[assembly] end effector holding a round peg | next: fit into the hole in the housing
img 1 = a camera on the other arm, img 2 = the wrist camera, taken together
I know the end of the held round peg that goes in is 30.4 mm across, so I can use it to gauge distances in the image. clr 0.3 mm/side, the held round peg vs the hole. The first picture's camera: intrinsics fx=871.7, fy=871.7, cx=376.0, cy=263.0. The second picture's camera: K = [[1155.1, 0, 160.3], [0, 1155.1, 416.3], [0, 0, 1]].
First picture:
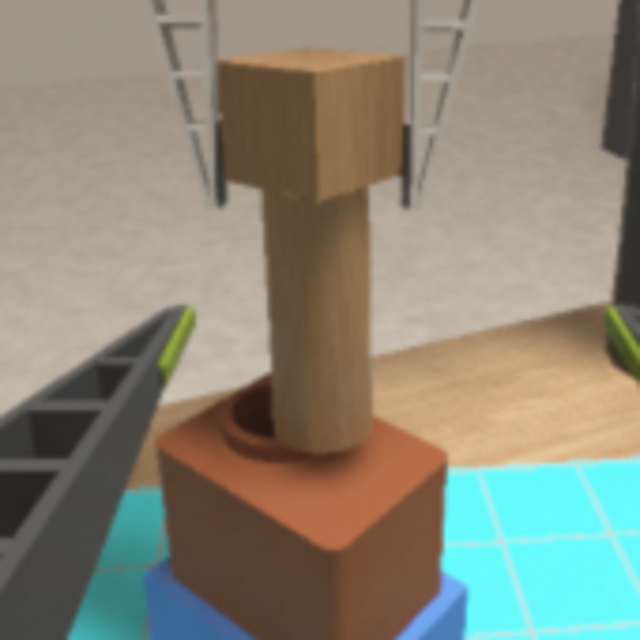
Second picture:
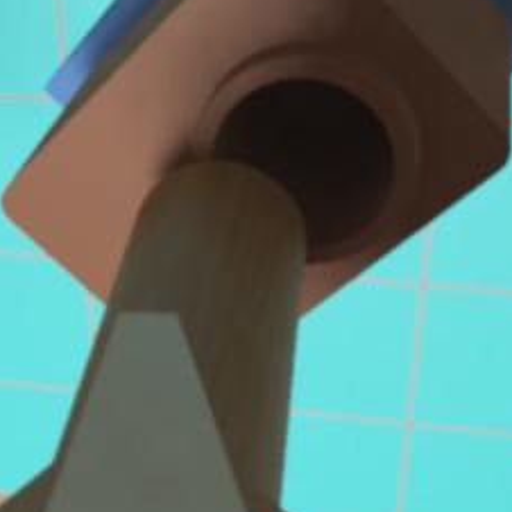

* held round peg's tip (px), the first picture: [323, 426]
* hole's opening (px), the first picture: [279, 409]
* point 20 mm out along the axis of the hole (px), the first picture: [276, 356]
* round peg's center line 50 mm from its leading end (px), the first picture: [318, 275]
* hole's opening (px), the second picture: [301, 167]
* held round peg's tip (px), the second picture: [219, 241]
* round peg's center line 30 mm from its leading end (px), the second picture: [199, 334]
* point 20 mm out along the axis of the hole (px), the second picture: [283, 223]
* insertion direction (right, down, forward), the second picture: [0.23, -0.60, 0.76]
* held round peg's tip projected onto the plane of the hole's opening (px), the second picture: [222, 234]
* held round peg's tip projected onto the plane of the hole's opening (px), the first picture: [323, 432]
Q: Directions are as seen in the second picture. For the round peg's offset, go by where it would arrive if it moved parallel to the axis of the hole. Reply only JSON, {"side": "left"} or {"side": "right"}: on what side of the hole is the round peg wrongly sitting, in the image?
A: {"side": "left"}
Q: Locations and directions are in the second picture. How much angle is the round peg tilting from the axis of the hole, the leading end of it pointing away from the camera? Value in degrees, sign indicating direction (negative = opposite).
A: 2
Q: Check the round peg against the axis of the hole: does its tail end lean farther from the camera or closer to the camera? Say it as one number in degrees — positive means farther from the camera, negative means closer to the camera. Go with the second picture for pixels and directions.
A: -2
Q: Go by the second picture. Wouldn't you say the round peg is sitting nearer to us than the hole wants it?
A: No
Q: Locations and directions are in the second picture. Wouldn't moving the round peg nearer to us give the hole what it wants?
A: Yes
